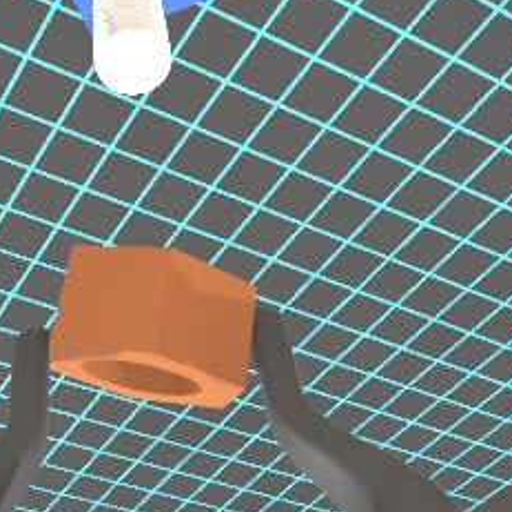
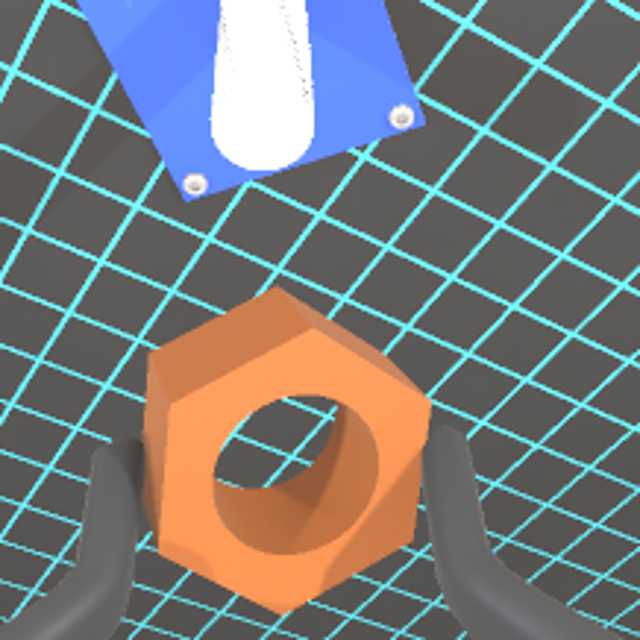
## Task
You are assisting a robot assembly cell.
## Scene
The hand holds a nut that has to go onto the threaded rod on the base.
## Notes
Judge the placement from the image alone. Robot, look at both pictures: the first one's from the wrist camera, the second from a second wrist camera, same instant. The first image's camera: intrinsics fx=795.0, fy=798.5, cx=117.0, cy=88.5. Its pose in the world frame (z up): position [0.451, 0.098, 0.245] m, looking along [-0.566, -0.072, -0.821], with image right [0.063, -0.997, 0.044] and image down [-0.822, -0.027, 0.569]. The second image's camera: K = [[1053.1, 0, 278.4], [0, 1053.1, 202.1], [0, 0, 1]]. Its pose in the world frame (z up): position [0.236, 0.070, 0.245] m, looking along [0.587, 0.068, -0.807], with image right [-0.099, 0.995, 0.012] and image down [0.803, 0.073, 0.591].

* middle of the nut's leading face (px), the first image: (157, 281)
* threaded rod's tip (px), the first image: (133, 64)
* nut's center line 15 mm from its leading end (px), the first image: (142, 366)
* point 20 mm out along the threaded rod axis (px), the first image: (138, 111)
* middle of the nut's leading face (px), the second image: (262, 417)
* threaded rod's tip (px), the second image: (262, 130)
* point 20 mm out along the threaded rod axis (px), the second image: (262, 192)
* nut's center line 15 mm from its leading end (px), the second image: (292, 468)
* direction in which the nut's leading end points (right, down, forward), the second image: [-0.26, -0.22, 0.94]
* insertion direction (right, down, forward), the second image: [-0.01, -0.59, 0.81]
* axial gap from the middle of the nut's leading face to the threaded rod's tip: 71.7 mm
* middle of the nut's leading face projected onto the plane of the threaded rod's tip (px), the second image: (262, 130)
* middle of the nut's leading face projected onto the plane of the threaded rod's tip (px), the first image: (133, 64)
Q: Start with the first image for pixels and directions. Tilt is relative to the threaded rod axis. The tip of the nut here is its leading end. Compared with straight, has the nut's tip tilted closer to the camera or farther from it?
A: Closer to the camera.
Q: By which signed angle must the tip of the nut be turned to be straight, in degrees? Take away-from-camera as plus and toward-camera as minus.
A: +22°
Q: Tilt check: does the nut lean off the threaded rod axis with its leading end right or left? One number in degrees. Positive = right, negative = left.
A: 16
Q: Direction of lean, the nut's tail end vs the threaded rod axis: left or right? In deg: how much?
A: left, 16 degrees
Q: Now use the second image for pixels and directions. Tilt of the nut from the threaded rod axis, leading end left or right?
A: left
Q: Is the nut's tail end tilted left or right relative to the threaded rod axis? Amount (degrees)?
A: right, 14 degrees
